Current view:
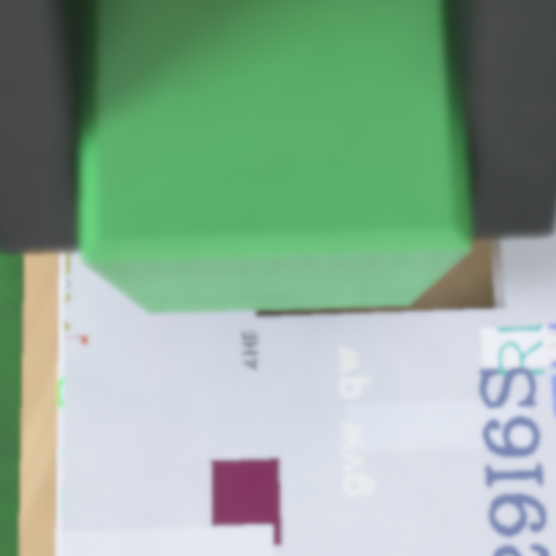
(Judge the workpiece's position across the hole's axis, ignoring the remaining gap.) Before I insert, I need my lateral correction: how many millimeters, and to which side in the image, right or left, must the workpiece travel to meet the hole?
7.7 mm, right

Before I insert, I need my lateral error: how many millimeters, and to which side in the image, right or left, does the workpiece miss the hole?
7.7 mm, left

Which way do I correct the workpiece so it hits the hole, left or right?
right
